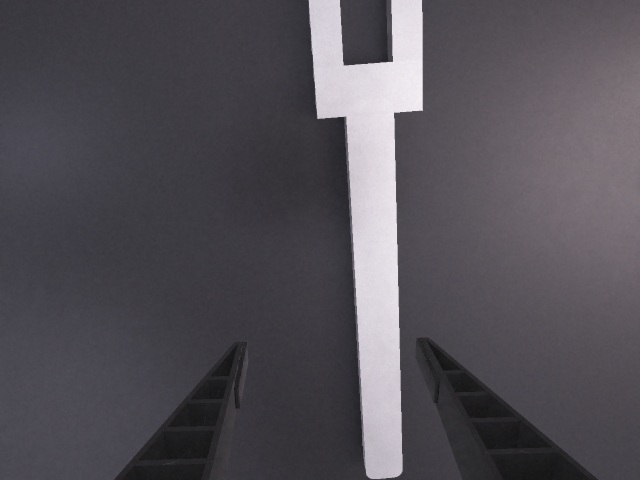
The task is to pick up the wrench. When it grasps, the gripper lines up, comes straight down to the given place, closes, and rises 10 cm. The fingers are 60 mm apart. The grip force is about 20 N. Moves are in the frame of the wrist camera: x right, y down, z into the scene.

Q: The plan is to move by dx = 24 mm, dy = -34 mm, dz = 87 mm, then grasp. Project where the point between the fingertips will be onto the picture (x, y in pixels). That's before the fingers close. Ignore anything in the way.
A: (372, 250)

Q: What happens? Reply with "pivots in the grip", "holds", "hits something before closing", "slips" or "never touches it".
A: holds

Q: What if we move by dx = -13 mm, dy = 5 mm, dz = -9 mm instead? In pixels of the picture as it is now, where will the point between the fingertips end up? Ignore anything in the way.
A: (295, 368)

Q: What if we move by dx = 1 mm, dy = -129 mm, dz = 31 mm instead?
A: (332, 25)
